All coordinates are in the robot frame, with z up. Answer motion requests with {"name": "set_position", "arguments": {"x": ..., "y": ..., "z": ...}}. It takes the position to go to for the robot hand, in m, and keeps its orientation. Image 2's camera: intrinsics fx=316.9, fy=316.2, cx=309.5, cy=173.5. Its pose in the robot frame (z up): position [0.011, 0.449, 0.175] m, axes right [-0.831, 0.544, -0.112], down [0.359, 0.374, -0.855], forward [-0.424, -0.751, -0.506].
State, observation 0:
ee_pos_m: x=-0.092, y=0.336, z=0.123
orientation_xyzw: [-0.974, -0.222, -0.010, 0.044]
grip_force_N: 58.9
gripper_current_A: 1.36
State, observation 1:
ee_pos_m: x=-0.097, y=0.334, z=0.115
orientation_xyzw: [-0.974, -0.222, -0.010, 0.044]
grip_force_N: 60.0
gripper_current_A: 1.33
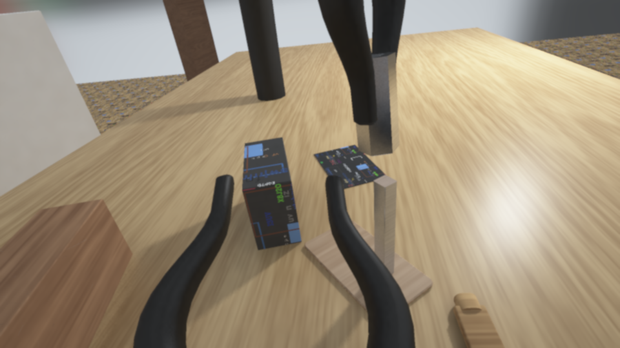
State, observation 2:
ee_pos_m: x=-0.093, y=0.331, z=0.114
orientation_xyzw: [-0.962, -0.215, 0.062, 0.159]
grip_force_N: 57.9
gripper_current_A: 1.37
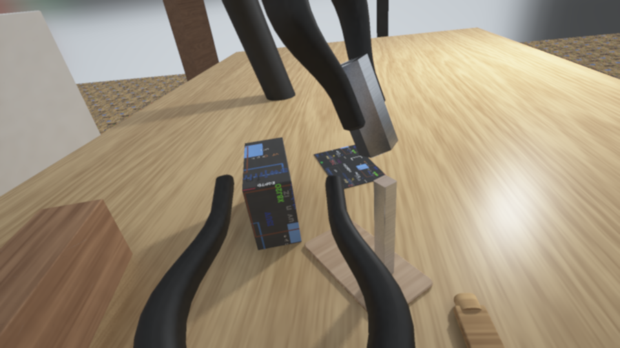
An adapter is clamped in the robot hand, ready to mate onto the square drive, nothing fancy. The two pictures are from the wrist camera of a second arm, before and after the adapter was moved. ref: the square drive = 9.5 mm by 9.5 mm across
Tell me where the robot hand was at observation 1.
x=-0.097, y=0.334, z=0.115

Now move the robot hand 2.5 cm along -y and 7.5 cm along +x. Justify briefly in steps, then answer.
Now at x=-0.093, y=0.331, z=0.114
Move by x=0.075, y=-0.025, z=0.000
x: -0.093 + 0.075 = -0.018
y: 0.331 - 0.025 = 0.306
z: 0.114 + 0.000 = 0.114
Final answer: {"name": "set_position", "arguments": {"x": -0.018, "y": 0.306, "z": 0.114}}
